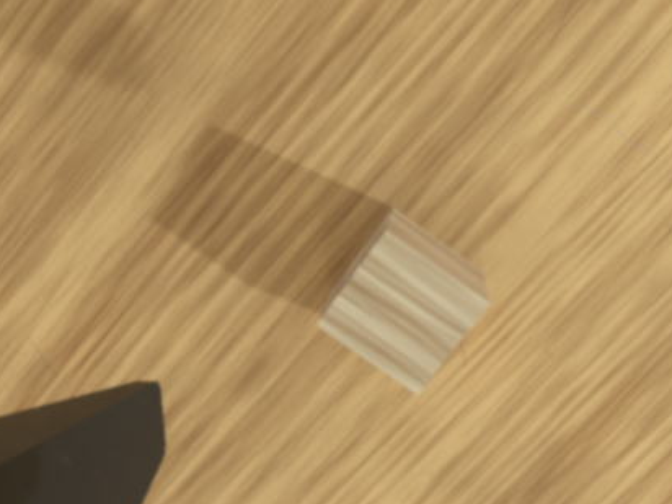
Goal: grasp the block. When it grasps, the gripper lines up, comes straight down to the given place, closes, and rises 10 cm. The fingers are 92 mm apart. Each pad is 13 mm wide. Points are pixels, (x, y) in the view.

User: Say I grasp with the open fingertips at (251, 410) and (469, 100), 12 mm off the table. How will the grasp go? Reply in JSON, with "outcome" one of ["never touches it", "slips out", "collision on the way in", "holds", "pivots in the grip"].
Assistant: {"outcome": "holds"}
